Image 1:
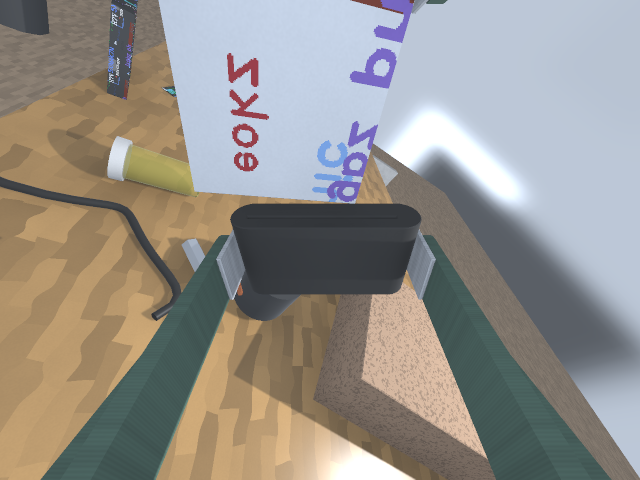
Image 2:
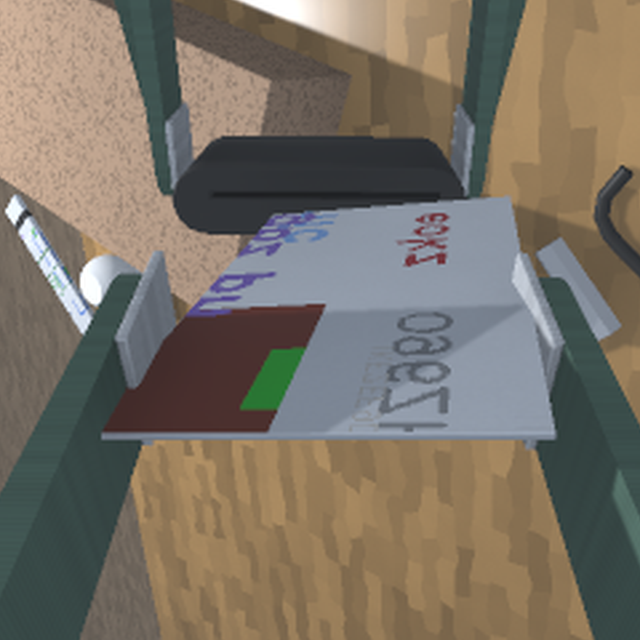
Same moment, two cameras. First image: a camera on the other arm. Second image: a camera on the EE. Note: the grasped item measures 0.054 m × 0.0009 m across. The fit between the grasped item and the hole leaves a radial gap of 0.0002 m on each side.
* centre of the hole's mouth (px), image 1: [321, 217]
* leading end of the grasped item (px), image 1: [280, 197]
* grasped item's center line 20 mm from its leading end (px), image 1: [284, 138]
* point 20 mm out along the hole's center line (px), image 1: [321, 164]
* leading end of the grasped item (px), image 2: [387, 207]
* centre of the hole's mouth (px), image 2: [325, 195]
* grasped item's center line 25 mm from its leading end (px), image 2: [372, 245]
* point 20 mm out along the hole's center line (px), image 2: [323, 222]
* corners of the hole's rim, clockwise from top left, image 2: [214, 192], [436, 193], [435, 199], [215, 197]
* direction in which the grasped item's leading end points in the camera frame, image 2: [0.18, -0.41, 0.89]
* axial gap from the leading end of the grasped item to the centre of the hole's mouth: 8.0 mm
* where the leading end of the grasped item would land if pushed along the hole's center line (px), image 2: [385, 197]
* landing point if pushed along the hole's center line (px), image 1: [282, 216]
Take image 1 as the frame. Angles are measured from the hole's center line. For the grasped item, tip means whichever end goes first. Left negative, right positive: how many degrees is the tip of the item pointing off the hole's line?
-10°
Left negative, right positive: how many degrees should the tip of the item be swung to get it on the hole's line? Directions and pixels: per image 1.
10°
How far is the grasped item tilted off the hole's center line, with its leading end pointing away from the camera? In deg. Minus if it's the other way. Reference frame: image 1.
+1
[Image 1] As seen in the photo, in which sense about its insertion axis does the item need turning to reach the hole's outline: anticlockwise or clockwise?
clockwise
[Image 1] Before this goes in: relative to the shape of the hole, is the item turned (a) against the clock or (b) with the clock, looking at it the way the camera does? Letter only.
a
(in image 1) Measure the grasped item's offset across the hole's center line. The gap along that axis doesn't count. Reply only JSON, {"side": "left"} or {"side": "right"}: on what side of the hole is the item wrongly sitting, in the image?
{"side": "left"}
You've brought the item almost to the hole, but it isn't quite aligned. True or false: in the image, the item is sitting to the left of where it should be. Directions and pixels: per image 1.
True
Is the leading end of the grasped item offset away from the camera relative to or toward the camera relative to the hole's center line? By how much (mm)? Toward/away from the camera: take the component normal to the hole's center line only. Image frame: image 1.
2.0 mm away
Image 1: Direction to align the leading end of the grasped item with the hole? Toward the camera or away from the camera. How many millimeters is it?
2.0 mm toward
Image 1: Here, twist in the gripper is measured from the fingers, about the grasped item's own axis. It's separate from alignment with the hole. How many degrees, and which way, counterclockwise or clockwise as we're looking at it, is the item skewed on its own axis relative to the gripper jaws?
8 degrees counterclockwise
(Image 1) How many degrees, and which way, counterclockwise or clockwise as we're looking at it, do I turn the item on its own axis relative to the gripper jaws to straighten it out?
8 degrees clockwise
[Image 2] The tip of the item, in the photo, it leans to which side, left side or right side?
right
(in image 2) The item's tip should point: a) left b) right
a
